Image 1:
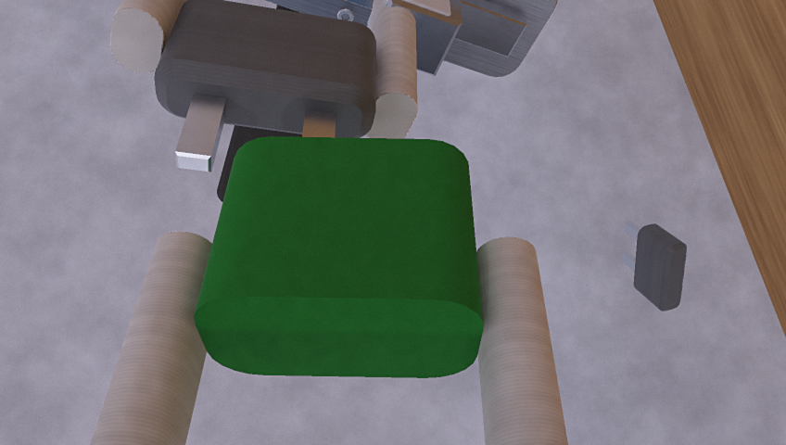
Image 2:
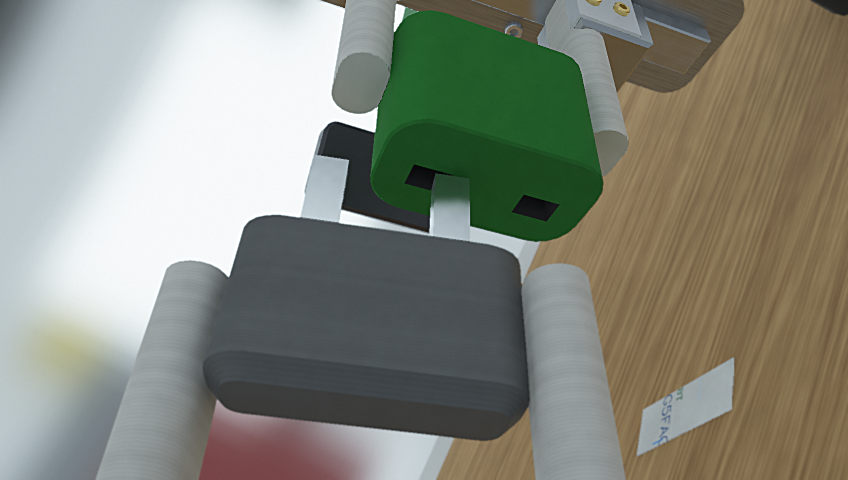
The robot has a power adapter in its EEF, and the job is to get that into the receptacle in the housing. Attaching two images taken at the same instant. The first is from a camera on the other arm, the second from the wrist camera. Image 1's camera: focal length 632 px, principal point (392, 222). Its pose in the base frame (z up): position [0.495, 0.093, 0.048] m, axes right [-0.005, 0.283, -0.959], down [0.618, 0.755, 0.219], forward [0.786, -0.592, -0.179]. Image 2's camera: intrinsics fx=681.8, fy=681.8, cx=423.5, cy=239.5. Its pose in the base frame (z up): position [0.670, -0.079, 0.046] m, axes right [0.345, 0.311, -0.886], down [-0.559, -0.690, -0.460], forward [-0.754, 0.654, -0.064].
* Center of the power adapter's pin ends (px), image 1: (254, 171)
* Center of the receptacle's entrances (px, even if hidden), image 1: (352, 176)
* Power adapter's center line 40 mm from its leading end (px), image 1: (277, 50)
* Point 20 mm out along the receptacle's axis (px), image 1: (358, 106)
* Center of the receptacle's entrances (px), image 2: (483, 194)
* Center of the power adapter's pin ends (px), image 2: (391, 172)
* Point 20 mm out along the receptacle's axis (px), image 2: (487, 280)
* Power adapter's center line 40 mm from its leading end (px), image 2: (371, 363)
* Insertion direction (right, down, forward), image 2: [0.02, -0.77, 0.63]
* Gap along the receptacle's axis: 1 mm
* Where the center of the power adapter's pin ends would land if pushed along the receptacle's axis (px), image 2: (391, 170)
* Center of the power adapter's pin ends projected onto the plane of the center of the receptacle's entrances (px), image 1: (254, 173)
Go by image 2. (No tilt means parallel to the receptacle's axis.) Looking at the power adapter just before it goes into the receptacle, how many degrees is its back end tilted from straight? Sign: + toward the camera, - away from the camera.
+2.4°
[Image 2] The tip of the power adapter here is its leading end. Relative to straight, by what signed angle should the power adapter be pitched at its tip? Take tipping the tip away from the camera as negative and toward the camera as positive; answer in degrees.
+2.4°
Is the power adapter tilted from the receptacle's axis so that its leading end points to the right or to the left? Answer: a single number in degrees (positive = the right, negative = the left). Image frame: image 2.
+1.0
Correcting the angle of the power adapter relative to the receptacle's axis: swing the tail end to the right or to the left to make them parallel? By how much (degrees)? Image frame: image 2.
Right, 1.0°
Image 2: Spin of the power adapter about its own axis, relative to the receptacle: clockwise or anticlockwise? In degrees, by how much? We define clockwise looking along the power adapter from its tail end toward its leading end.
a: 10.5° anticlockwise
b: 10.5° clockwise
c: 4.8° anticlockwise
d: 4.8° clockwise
a
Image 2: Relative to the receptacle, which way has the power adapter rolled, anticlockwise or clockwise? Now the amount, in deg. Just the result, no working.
Anticlockwise, 10.5°
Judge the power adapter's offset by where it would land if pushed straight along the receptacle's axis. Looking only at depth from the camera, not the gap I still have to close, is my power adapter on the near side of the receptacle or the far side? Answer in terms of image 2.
It's on the near side.
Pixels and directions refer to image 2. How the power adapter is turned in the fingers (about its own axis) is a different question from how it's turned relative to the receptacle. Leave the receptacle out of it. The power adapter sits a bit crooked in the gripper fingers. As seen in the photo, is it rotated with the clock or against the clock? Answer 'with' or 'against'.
with
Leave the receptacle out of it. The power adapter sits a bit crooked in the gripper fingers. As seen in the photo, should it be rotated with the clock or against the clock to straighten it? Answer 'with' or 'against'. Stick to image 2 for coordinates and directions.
against
